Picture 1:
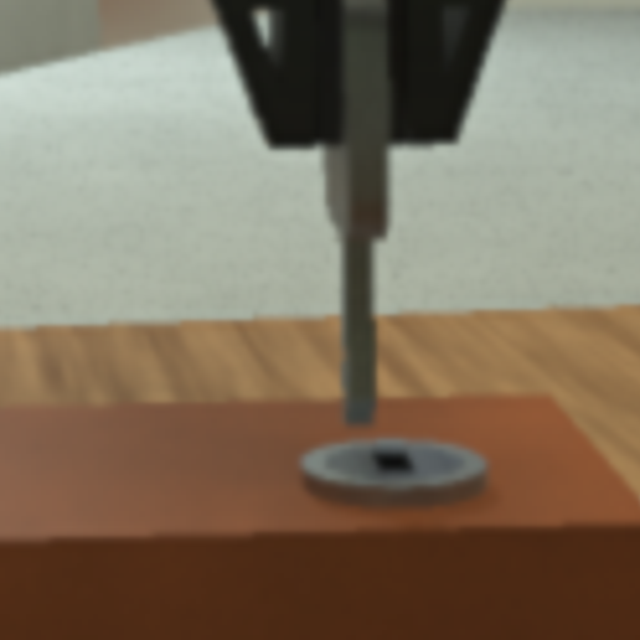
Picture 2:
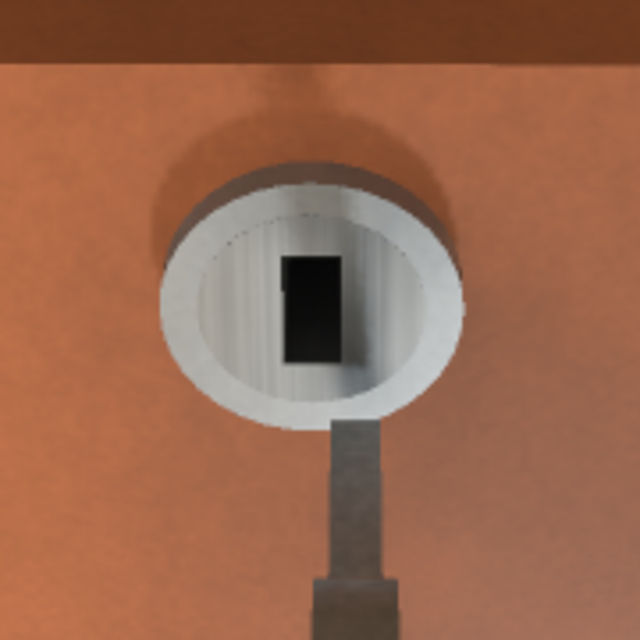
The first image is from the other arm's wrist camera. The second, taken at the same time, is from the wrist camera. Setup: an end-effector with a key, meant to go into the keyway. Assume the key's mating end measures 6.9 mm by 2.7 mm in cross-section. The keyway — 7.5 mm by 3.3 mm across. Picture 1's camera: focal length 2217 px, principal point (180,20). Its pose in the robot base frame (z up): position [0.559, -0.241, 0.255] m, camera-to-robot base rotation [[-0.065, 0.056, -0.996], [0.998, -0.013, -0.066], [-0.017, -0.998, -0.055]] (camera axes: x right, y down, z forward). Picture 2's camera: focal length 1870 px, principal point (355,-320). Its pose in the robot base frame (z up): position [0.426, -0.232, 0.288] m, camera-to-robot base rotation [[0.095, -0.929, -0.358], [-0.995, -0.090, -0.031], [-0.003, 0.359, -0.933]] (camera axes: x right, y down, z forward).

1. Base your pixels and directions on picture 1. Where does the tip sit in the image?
(358,422)

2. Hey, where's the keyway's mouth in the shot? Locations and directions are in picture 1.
(393,462)

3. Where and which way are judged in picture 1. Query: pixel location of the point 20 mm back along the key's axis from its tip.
(355,214)

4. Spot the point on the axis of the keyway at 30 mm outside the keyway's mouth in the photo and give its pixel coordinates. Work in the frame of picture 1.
(389,139)

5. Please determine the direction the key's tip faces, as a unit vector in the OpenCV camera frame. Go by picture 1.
[0.02, 1.00, 0.06]

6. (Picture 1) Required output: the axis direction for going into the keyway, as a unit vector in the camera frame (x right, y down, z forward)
[0.02, 1.00, 0.06]

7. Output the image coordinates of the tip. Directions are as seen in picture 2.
(355,433)

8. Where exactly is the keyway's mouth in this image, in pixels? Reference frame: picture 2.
(311,310)

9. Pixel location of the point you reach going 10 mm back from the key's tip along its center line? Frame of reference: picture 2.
(355,576)

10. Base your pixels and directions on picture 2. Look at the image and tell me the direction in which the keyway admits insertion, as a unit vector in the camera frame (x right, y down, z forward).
[0.00, -0.36, 0.93]

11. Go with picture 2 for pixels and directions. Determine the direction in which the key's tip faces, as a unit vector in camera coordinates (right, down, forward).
[0.00, -0.36, 0.93]

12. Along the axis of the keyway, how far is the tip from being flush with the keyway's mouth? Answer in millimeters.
2.2 mm

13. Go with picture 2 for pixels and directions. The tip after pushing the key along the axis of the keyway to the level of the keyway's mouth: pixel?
(355,405)

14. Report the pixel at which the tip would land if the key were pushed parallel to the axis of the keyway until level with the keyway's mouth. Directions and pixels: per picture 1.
(359,445)

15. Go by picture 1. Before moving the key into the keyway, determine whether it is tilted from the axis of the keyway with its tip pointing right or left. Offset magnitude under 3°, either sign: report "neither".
neither

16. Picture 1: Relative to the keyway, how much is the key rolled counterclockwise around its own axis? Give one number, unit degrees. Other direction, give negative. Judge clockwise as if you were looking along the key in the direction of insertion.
0

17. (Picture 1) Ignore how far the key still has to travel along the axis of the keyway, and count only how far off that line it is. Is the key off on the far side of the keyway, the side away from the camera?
Yes

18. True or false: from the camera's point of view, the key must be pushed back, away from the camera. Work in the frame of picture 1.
False

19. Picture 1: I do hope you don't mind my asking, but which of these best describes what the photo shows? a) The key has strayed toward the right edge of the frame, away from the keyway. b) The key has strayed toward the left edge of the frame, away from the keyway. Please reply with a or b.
b

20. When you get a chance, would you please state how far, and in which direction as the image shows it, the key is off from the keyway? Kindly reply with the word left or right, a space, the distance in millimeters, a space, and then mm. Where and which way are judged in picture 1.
left 3.2 mm
